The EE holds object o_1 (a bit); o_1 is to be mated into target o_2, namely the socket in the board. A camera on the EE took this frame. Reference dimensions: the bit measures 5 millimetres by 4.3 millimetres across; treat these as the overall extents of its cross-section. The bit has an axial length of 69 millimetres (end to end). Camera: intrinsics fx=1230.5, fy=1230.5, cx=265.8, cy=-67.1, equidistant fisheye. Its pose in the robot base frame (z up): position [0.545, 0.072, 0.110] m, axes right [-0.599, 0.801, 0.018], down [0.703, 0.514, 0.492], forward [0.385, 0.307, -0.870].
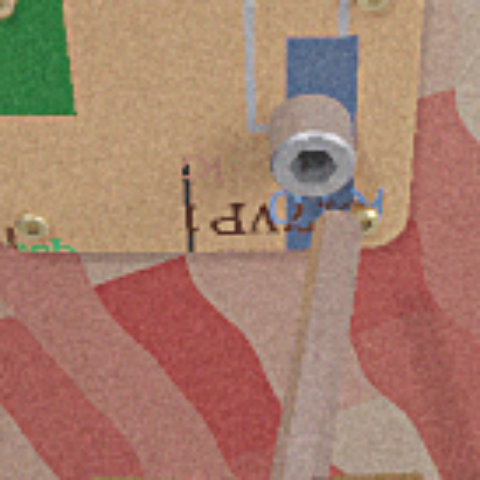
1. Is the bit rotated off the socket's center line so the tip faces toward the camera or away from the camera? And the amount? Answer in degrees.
8.0 degrees toward
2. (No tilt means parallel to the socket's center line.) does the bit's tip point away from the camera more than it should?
no
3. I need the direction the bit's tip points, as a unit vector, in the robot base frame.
[-0.23, 0.05, -0.97]
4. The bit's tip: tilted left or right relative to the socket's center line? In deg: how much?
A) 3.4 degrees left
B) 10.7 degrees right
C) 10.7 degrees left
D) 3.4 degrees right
B
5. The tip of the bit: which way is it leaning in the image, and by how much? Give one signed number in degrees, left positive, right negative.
-10.7°
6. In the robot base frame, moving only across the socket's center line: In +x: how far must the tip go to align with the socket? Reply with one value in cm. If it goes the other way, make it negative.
0.06
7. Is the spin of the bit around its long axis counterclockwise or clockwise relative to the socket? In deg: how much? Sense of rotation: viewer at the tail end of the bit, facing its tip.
0.5 degrees clockwise
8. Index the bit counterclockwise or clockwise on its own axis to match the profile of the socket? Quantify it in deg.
0.5 degrees counterclockwise
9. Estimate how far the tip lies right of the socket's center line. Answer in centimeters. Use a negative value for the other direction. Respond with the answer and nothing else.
0.22
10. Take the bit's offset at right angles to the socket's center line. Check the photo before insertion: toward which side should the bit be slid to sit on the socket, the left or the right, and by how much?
The left, 2.2 mm
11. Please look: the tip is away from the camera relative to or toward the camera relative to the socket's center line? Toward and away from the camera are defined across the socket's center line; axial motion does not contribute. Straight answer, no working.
Away
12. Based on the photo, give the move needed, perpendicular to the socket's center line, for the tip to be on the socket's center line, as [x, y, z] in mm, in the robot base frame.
[0.6, -2.5, 0.0]
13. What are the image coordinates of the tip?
(339, 222)
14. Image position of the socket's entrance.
(313, 167)
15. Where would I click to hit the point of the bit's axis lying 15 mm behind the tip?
(320, 343)
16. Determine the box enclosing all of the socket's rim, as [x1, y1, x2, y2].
[289, 150, 337, 184]
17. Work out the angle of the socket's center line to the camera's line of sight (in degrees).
40.5
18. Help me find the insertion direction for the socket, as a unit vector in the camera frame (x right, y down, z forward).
[-0.02, -0.49, 0.87]
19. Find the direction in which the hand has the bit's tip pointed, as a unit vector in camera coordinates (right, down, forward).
[0.15, -0.61, 0.77]
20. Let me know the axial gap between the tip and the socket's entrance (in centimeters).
0.76
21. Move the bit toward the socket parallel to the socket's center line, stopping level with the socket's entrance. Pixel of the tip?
(334, 174)
